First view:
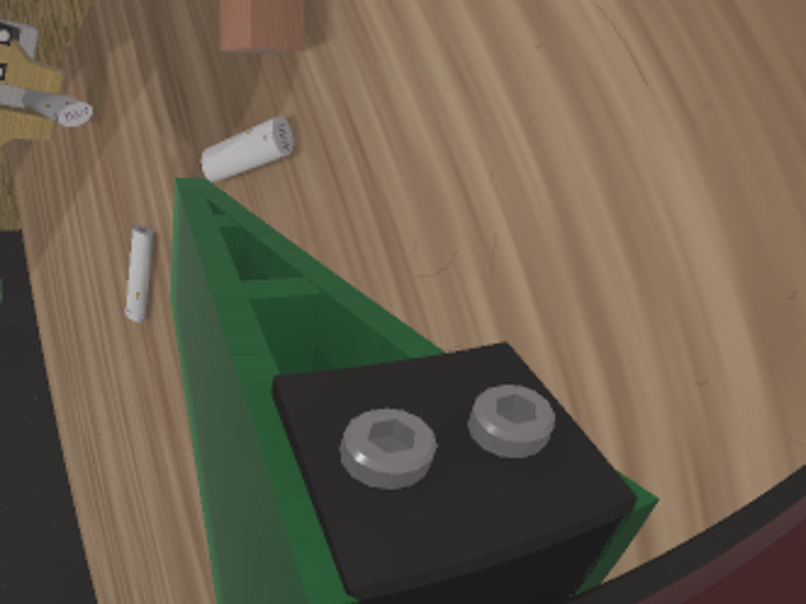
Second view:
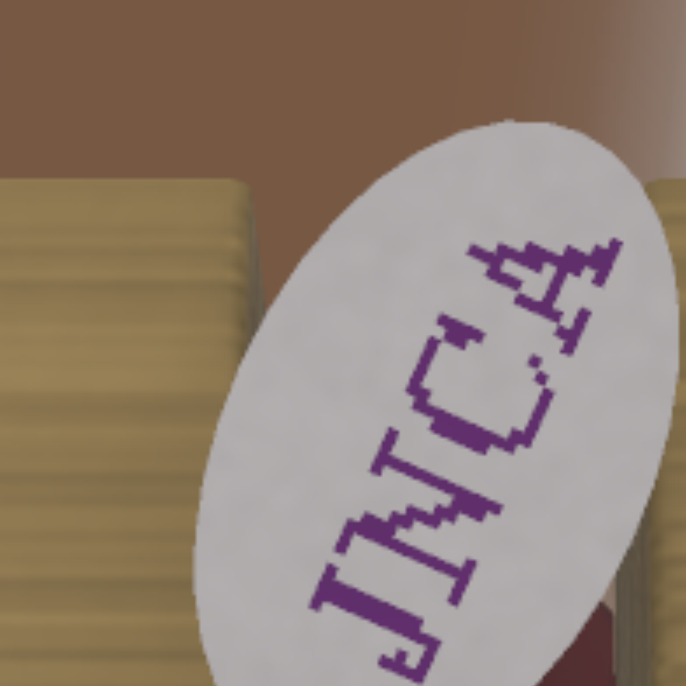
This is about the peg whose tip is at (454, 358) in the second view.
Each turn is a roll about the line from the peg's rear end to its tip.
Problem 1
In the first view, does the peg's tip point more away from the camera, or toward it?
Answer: Toward

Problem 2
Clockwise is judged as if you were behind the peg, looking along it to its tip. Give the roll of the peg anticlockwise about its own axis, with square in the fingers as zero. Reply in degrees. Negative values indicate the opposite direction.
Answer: -24
